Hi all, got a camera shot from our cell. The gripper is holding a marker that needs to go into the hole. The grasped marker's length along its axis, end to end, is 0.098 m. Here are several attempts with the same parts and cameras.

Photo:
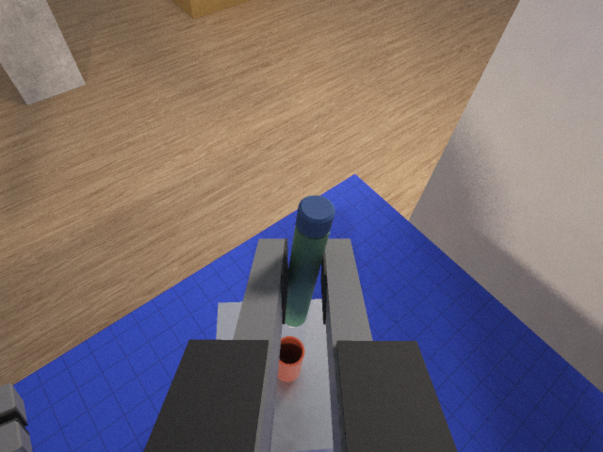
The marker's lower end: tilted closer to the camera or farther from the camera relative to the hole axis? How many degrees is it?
4.3 degrees closer
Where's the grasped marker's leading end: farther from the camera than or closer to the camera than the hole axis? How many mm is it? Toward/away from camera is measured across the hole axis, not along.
4.4 mm farther
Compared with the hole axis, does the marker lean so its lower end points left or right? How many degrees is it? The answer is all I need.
2.4 degrees left
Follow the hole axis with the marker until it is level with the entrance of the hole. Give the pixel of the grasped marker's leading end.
(289, 343)

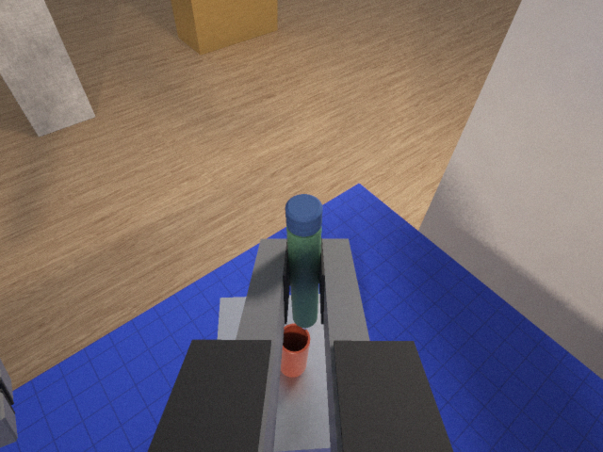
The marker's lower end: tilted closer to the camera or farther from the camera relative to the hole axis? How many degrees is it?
0.3 degrees farther
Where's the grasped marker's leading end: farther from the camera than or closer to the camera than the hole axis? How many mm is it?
1.0 mm farther
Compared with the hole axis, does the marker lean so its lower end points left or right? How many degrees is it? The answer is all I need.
3.1 degrees right
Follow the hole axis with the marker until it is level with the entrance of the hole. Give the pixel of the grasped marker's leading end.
(304, 337)

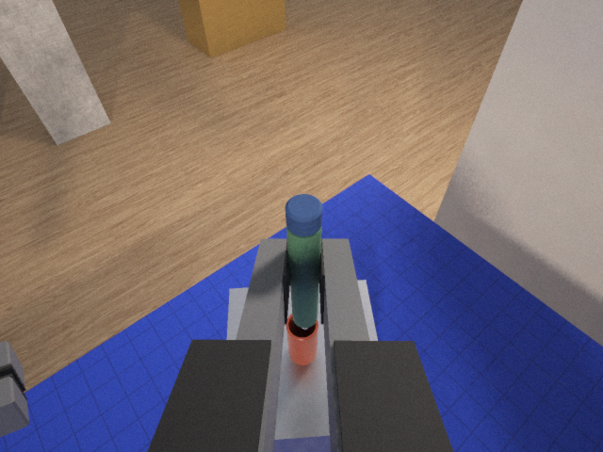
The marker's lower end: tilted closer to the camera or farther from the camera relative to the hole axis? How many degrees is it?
0.0 degrees
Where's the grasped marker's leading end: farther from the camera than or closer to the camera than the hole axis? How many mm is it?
4.7 mm closer
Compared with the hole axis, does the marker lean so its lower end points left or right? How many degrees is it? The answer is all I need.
0.0 degrees
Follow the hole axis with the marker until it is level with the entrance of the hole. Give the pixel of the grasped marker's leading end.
(305, 332)

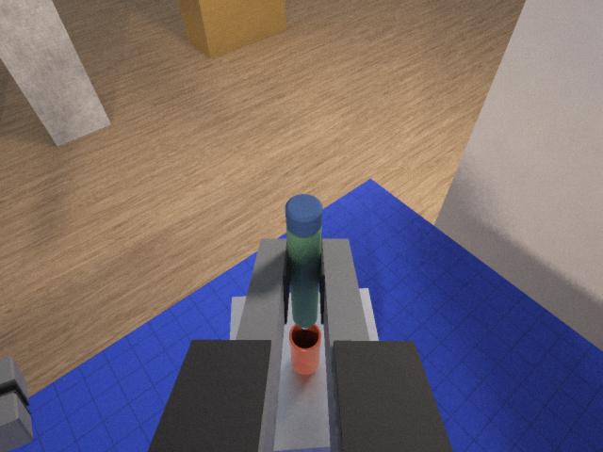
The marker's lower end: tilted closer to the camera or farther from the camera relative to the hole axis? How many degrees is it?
0.0 degrees
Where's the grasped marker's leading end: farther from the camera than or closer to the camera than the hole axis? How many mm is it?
0.0 mm
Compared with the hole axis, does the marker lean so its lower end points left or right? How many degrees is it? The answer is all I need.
0.0 degrees
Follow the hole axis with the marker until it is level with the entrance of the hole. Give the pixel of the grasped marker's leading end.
(305, 335)

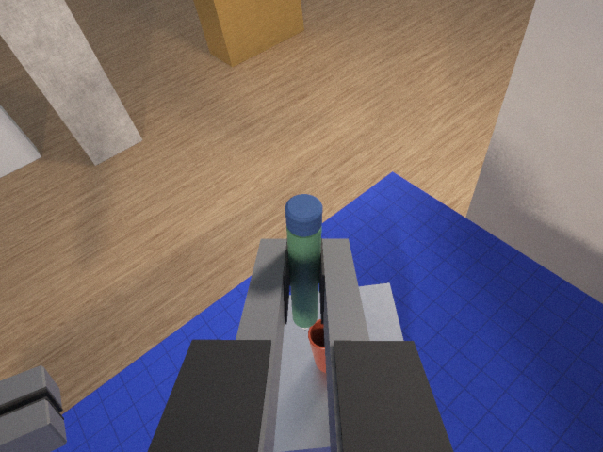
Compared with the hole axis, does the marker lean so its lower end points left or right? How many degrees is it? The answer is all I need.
6.3 degrees left
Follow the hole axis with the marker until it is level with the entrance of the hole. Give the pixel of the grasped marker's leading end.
(307, 335)

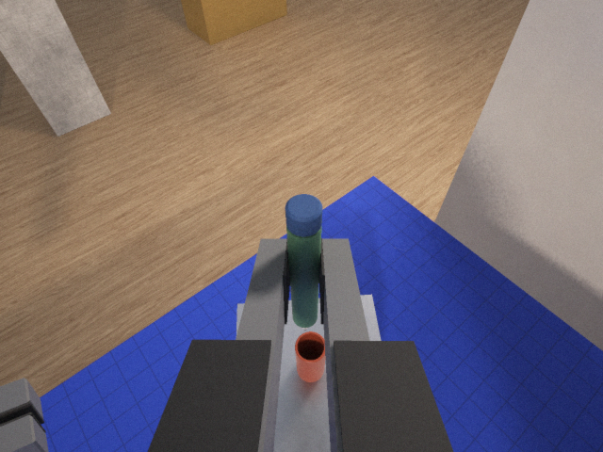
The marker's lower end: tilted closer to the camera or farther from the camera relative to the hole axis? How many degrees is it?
2.1 degrees closer
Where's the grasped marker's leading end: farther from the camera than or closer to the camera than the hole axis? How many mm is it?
4.0 mm farther
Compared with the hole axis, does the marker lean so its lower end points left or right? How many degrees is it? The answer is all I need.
0.3 degrees left
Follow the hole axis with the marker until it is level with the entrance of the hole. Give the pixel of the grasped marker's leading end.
(305, 339)

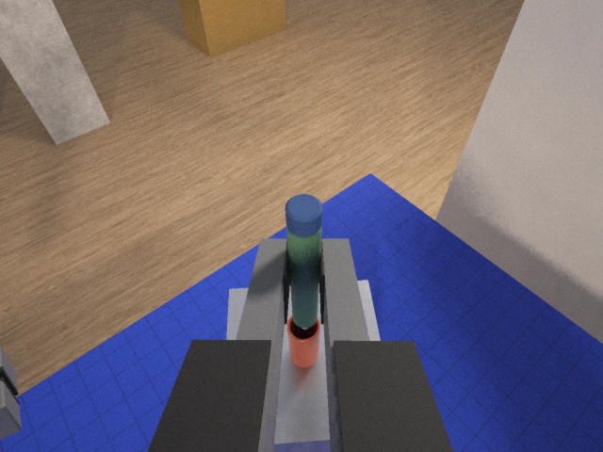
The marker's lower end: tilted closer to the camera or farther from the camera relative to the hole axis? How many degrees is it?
0.0 degrees
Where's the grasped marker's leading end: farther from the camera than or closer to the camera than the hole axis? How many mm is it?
1.9 mm closer
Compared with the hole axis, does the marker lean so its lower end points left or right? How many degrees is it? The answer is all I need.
0.0 degrees
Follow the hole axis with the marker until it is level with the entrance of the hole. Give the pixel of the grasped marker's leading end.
(305, 329)

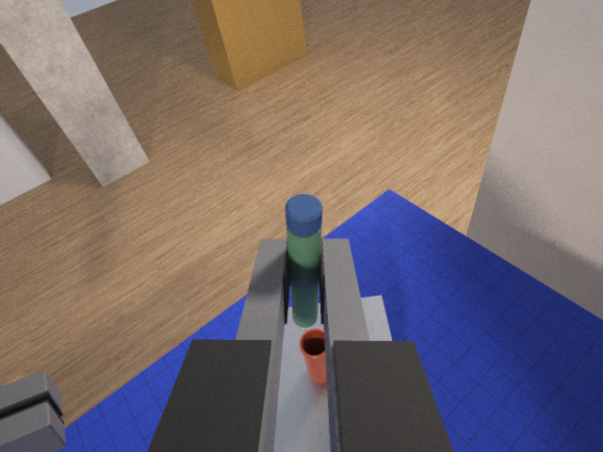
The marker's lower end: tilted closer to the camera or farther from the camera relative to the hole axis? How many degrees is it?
4.6 degrees farther
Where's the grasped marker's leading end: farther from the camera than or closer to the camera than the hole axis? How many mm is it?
0.2 mm closer
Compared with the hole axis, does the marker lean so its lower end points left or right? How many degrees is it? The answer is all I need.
6.5 degrees left
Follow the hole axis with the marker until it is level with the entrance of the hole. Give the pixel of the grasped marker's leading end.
(309, 344)
